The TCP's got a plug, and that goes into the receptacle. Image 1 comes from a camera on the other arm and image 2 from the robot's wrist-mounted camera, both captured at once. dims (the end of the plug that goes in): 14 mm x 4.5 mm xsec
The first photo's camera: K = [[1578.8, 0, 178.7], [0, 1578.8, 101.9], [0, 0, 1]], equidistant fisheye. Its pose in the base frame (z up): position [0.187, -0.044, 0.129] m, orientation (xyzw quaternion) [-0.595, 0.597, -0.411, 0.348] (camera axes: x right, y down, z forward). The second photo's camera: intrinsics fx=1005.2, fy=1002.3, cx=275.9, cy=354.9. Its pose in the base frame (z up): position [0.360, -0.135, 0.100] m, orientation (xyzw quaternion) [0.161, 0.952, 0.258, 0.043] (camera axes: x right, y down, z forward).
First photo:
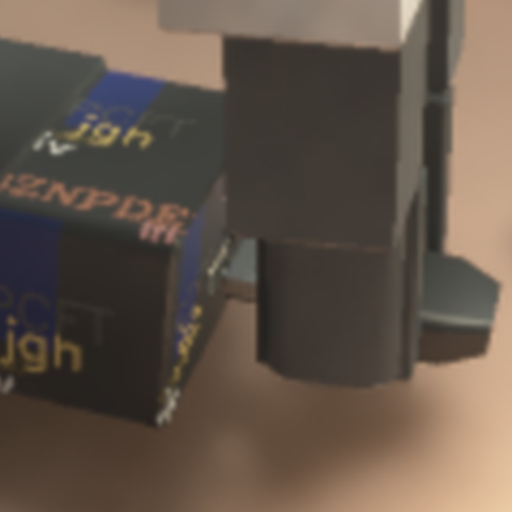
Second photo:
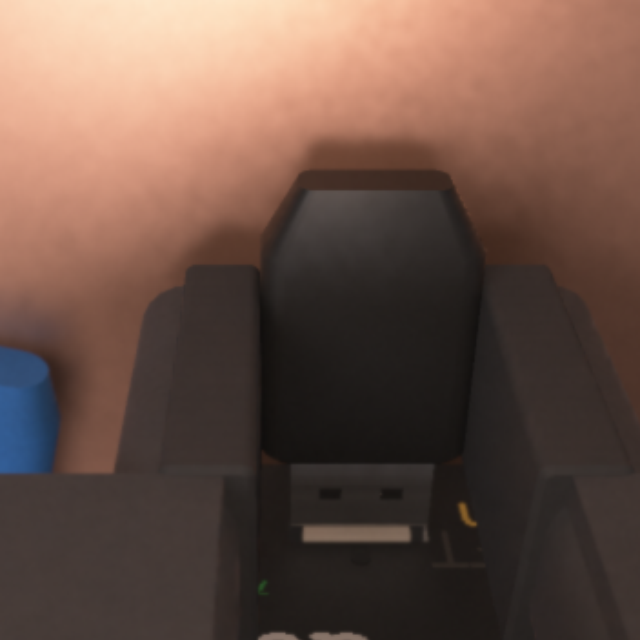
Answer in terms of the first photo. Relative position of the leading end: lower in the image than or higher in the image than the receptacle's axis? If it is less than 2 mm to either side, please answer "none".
none
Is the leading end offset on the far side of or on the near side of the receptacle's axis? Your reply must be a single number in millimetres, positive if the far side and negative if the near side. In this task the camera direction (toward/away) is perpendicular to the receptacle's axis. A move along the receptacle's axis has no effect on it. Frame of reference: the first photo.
0.0
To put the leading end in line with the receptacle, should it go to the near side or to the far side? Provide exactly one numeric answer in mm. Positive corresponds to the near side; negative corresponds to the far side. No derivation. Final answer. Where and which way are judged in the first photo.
0.0
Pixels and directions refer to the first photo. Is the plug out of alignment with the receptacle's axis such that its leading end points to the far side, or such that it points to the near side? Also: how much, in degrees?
0 deg
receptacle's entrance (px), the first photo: (222, 262)
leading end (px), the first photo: (233, 265)
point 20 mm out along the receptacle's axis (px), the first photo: (364, 292)
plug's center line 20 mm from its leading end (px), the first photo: (375, 294)
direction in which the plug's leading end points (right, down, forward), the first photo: [-0.96, -0.18, 0.22]
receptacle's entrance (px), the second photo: (356, 525)
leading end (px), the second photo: (357, 513)
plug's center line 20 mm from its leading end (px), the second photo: (366, 347)
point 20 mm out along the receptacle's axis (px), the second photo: (365, 361)
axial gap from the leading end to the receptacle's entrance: 1.6 mm
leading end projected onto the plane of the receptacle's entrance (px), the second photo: (356, 524)
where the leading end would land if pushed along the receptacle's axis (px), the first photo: (222, 263)
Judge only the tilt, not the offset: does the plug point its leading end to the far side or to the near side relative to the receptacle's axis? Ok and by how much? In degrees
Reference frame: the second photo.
0 deg
